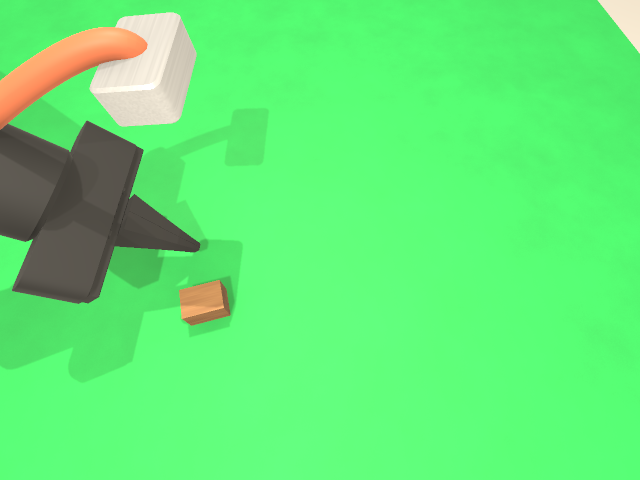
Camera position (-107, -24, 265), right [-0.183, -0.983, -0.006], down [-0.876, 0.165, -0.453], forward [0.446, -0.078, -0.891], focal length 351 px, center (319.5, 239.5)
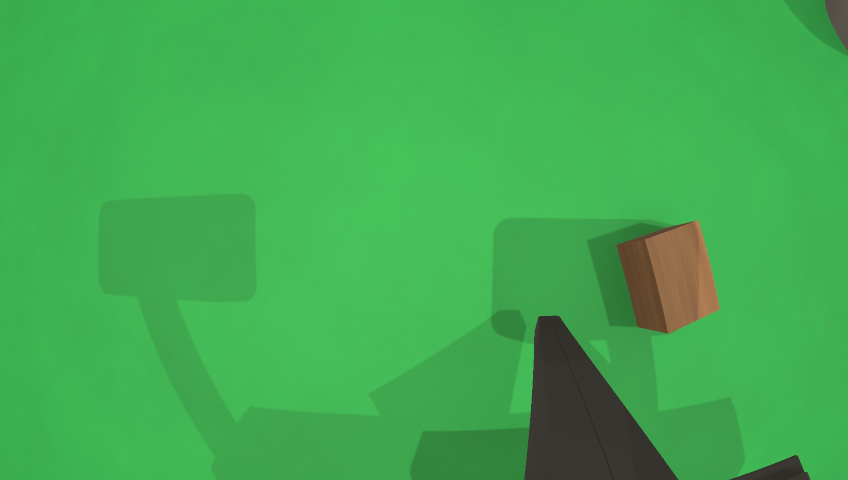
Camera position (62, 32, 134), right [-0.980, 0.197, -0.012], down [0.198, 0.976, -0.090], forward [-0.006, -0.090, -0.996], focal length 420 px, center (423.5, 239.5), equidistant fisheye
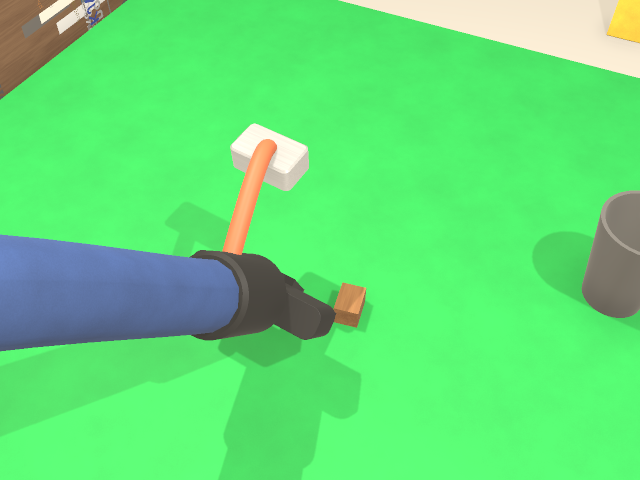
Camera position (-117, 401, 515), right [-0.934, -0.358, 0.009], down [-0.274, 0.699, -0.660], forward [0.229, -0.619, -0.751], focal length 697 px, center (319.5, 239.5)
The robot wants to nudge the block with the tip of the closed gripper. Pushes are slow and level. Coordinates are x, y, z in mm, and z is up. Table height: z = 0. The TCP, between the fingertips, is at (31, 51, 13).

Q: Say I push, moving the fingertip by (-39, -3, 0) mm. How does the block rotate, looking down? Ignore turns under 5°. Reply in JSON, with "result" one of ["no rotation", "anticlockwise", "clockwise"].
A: {"result": "no rotation"}

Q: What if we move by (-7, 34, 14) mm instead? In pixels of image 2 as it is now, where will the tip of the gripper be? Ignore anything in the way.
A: (600, 435)
